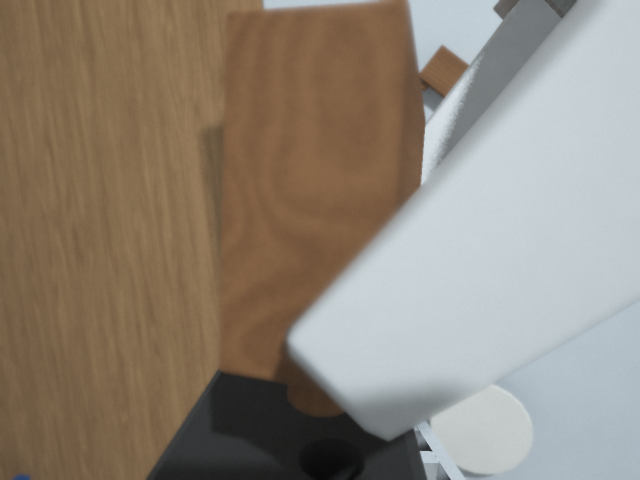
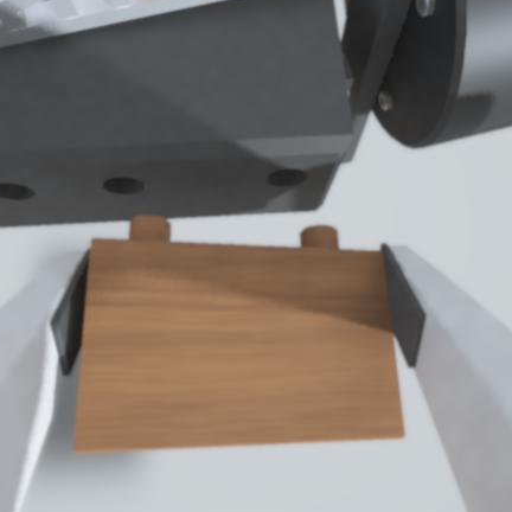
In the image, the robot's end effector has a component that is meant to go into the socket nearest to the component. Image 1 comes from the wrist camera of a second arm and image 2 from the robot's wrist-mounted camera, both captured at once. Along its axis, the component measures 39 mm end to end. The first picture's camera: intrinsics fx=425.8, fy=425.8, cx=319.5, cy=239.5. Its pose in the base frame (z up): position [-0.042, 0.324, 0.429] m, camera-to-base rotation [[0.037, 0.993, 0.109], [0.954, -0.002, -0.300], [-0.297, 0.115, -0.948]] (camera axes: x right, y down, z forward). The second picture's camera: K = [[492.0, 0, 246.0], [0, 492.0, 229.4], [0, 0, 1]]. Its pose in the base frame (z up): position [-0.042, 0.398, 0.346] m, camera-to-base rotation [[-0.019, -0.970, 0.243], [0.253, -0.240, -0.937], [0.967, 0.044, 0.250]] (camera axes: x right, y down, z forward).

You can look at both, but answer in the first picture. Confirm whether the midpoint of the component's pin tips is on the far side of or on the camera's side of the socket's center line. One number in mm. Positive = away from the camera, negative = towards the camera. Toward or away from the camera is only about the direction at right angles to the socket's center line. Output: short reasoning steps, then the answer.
The first picture: leading end at (349, 350), socket at (335, 394)
The second picture: leading end at (237, 225), socket at (206, 182)
Let g be the gap along the axis, d the offset away from the first picture's camera, and s the offset to the right in the first picture
s ≈ 2.0 mm
In the first picture it looks 6.3 mm out along the axis: 0.88 g + 0.48 d - 0.01 s = 6.3
In the second picture it looks 5.8 mm across the axis (right is positive): -1.0 d - 0.04 s = 5.8
Solving: g = 10.4 mm, d = -5.9 mm
Answer: -5.9

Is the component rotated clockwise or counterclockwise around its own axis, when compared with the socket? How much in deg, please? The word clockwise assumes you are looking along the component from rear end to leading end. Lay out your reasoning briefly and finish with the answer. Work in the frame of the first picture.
Across its leading end, its midline runs from (326, 347) to (374, 354)
Matched to the socket, that would run from (325, 348) to (374, 352)
So it's rolled about 12° clockwise
Answer: 12° clockwise

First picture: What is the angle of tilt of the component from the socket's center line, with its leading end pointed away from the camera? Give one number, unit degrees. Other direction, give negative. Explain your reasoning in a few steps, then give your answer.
Leading end at (349, 350)
30 mm back along its center line: (361, 147)
If it were straight, that would be at (359, 146)
The difference has a component of 0.6 px away from the camera
At about 0.48 px/mm, that's 0.6 / 0.48 = 1.2 mm
Its rear end leans asin(1.2 / 30) = 2° that way, so its leading end points towards the camera
Answer: -2

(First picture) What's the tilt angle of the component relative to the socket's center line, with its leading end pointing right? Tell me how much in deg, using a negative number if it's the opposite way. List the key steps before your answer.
Leading end at (349, 350)
30 mm back along its center line: (361, 147)
If it were straight, that would be at (359, 146)
The difference has a component of 2.0 px right
At about 7.12 px/mm, that's 2.0 / 7.12 = 0.3 mm
Its rear end leans asin(0.3 / 30) = 1° that way, so its leading end points left
Answer: -1

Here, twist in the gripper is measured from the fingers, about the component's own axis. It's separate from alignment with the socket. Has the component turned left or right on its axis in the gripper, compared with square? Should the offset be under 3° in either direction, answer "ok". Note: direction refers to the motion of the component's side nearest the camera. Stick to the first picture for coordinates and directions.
Left
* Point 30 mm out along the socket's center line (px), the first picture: (342, 216)
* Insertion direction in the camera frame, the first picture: [-0.03, 0.99, 0.15]
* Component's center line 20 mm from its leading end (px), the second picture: (239, 330)
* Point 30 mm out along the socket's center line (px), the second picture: (211, 331)
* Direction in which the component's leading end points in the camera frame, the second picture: [-0.02, -0.95, 0.32]
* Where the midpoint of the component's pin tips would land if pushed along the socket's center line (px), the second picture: (234, 176)
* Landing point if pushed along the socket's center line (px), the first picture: (346, 414)

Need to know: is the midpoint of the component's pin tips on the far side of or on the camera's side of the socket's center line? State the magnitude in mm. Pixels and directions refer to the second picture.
2.1 mm to the camera's side

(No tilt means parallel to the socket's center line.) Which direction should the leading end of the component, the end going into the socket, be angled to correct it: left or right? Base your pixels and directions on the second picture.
left

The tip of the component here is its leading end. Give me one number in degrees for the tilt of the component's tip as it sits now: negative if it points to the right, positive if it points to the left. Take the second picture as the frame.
-2°
